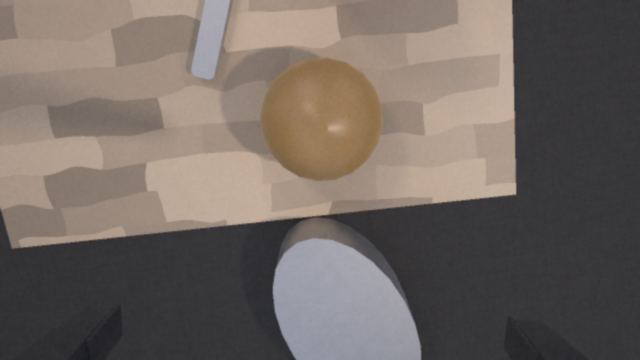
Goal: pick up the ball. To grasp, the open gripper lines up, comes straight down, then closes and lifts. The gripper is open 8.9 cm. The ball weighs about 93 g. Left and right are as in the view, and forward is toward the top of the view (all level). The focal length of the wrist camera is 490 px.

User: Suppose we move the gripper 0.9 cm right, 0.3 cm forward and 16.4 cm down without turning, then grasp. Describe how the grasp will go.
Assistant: A finger catches its edge, and pushes it aside.

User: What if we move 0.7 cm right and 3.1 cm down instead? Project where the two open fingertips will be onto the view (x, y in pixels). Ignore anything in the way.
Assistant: (187, 265) and (490, 275)
